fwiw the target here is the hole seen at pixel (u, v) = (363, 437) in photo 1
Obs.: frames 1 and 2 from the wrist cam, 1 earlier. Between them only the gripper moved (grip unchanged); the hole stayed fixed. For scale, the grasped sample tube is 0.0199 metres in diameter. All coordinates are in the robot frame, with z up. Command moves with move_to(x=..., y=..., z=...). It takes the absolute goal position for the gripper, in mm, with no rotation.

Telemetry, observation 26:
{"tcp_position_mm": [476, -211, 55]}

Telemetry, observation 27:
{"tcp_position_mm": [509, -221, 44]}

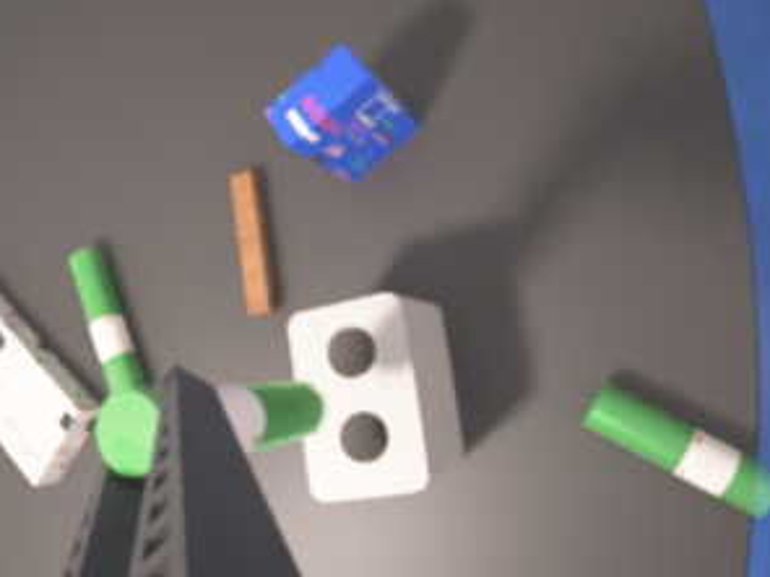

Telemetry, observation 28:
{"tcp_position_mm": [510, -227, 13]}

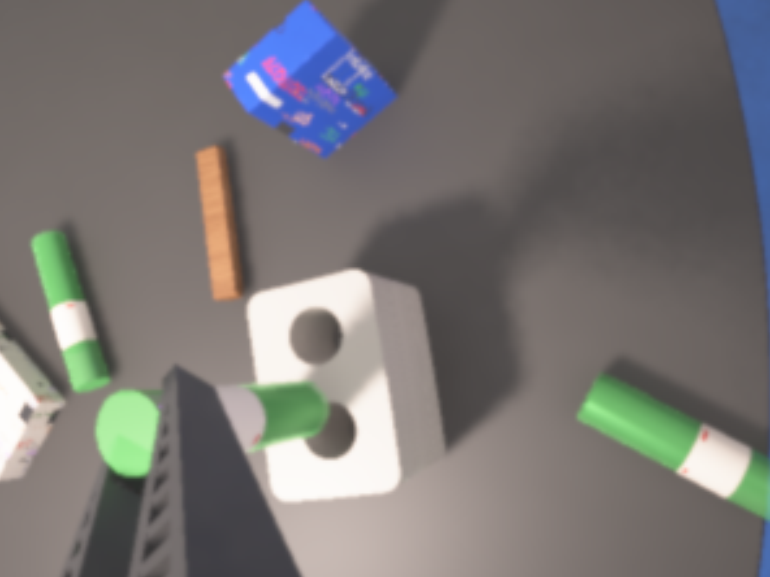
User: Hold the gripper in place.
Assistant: move_to(x=510, y=-227, z=13)
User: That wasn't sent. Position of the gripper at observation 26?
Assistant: [476, -211, 55]
